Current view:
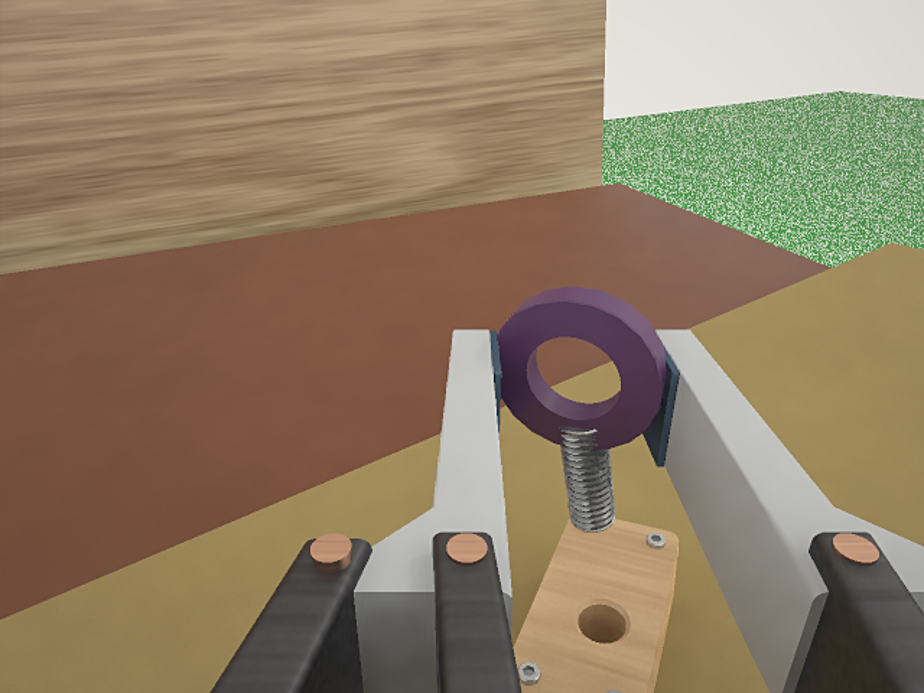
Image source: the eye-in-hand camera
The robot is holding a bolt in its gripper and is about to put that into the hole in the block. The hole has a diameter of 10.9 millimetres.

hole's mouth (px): (602, 620)
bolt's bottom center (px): (592, 517)
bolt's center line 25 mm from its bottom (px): (582, 422)
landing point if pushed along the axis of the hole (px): (590, 608)
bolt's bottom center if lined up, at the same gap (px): (605, 529)
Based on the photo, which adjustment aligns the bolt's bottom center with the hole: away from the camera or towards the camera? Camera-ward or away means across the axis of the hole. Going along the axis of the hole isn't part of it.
towards
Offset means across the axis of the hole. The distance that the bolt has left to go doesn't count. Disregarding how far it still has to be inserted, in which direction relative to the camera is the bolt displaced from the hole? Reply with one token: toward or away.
away
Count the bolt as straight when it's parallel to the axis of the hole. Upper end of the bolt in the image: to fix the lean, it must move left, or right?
right
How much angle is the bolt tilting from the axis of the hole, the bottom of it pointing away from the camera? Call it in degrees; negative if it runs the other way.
+1.3
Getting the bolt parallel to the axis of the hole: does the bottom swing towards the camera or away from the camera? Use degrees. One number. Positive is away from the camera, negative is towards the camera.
-1.3
